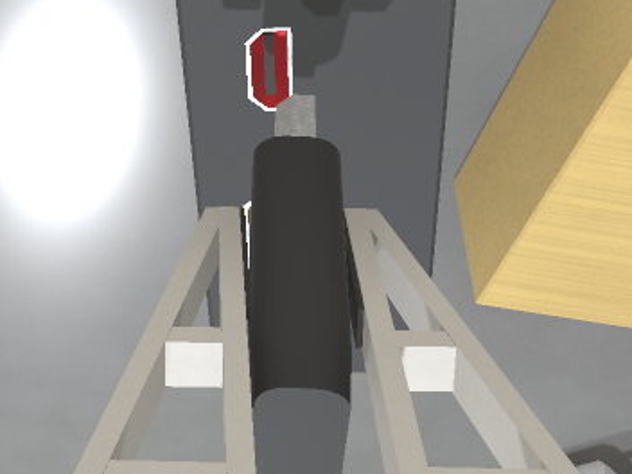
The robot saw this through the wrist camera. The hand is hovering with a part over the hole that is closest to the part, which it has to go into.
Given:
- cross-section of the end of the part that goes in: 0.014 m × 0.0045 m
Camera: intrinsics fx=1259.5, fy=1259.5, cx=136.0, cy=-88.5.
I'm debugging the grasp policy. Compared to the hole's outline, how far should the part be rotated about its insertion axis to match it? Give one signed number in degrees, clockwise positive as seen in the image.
-4°

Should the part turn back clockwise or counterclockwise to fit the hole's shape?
counterclockwise

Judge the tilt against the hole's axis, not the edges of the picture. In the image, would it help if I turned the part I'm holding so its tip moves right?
No

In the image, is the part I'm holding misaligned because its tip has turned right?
Yes

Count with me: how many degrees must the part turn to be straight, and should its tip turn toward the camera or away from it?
2 degrees, toward the camera.

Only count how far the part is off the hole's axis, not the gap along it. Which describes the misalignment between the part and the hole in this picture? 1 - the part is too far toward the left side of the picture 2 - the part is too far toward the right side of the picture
2
